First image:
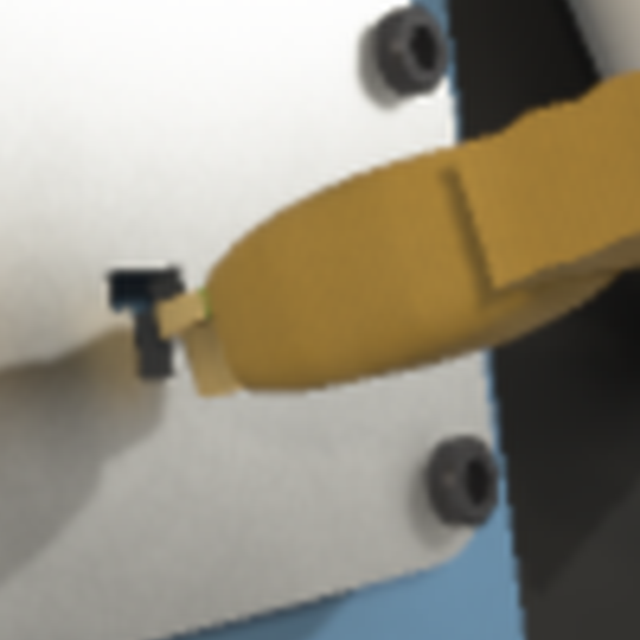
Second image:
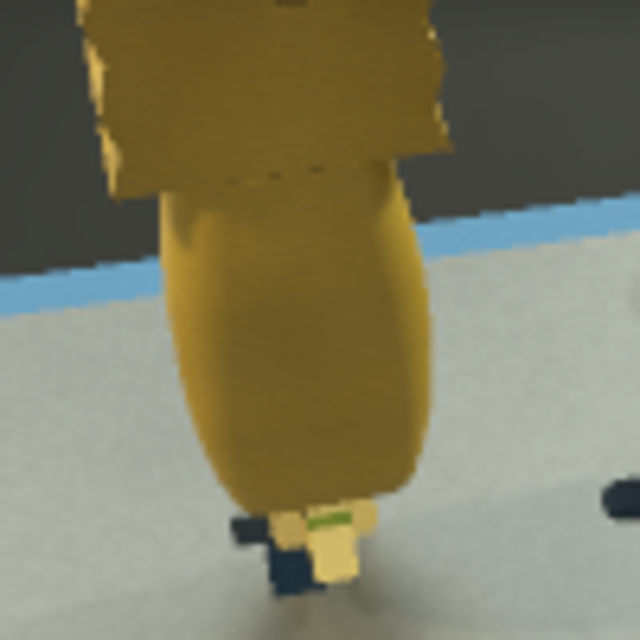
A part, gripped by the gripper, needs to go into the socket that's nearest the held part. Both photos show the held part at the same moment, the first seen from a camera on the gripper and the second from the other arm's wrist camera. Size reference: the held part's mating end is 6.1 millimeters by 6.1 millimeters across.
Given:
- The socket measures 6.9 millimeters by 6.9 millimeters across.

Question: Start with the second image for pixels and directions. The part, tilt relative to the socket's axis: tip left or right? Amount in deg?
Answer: right, 1°

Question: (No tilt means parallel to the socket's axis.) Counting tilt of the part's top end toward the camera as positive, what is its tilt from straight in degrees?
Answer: -11°

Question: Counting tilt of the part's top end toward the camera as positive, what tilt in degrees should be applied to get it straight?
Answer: 11°

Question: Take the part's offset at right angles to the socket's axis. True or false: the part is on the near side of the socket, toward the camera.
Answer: True

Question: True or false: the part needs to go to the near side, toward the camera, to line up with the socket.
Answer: False
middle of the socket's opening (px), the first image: (151,324)
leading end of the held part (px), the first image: (197,351)
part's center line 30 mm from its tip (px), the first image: (595,195)
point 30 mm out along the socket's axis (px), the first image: (569,268)
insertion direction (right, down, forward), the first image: [-0.81, 0.16, 0.56]
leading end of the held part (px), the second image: (330,552)
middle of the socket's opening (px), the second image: (293,551)
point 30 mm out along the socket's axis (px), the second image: (243,171)
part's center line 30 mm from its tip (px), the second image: (270,106)
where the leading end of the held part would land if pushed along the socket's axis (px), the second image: (332,570)
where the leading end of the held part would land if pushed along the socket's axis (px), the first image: (178,353)
